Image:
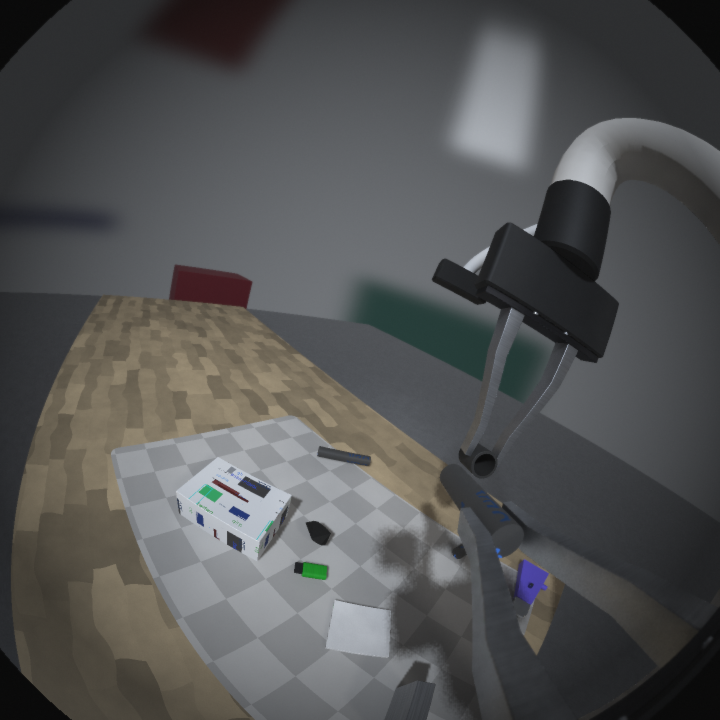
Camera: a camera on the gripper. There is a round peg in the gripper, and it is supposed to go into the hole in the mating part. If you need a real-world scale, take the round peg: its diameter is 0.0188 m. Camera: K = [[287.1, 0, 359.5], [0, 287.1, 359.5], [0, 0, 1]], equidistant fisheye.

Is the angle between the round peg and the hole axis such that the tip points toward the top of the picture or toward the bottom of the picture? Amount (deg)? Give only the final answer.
down, 0.8°
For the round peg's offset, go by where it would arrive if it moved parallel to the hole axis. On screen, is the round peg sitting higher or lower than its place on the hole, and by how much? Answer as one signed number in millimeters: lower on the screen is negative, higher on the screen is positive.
-1.6 mm
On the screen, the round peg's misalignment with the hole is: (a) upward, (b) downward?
(b) downward
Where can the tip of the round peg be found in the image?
(452, 475)
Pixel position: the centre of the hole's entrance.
(484, 465)
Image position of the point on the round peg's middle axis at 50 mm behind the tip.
(475, 504)
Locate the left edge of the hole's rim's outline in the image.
(473, 466)
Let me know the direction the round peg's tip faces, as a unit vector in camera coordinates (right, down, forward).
[0.03, 0.04, 1.00]
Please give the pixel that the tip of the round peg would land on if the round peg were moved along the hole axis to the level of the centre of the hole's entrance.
(447, 470)
